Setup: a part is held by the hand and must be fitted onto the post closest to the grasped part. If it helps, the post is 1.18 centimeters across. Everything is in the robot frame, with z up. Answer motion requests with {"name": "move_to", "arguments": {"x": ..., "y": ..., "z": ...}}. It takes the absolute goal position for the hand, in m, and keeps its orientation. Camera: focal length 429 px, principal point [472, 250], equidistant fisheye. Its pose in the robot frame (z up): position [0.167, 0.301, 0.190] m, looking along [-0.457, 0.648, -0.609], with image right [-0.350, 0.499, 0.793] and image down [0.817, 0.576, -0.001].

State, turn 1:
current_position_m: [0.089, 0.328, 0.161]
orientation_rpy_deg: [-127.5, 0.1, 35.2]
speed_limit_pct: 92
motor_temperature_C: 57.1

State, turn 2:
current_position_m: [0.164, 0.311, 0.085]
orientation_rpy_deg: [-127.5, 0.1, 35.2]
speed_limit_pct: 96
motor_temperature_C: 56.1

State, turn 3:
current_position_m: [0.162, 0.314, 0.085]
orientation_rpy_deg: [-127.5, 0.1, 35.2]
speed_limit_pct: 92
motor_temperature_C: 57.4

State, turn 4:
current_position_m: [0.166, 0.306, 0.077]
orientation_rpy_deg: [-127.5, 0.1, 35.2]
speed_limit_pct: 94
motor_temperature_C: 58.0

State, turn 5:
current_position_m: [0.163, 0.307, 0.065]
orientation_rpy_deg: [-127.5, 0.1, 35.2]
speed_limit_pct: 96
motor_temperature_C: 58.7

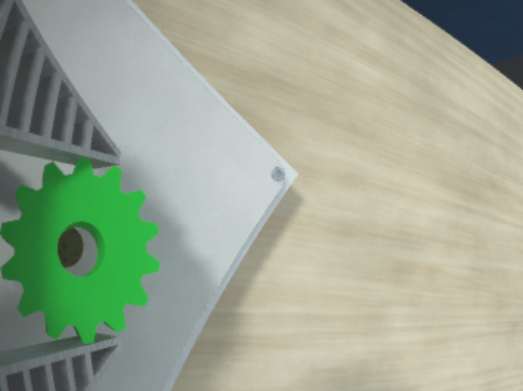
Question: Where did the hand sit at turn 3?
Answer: [0.162, 0.314, 0.085]
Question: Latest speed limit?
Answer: 96%
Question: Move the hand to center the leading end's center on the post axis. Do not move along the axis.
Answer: {"name": "move_to", "arguments": {"x": 0.164, "y": 0.303, "z": 0.065}}
